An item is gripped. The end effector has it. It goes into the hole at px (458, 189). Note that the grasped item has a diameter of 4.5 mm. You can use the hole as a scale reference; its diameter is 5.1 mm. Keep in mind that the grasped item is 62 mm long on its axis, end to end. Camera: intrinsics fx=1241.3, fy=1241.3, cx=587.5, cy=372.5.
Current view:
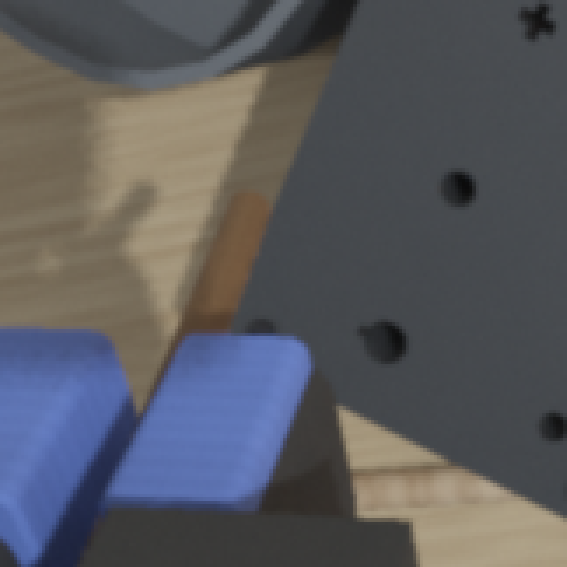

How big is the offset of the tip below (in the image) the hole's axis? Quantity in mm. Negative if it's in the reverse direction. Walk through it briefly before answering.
Tip at [250, 207], hole at [458, 189]
Gap along the axis ≈ 45.2 mm
Pushed straight in, it lands at [359, 147]
Its miss has a component of 40.4 px toward the top of the picture
Scale that way ≈ 7.08 px/mm
Offset = 40.4 / 7.08 = 5.7 mm
So: -5.7

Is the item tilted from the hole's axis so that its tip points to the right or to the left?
Left

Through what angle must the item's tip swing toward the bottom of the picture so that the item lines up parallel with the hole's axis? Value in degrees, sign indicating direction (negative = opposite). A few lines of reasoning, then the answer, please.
Tip at [250, 207]
20 mm back along its center line: [209, 313]
If it were straight, that would be at [175, 248]
The difference has a component of 68.6 px toward the bottom of the picture
At about 10.53 px/mm, that's 68.6 / 10.53 = 6.5 mm
Its tail end leans asin(6.5 / 20) = 19° that way, so its tip points toward the top of the picture
So: 19
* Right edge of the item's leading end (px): [271, 206]
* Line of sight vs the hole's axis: 15 deg
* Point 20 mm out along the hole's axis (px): [429, 216]
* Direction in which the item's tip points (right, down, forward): [-0.02, -0.61, 0.80]
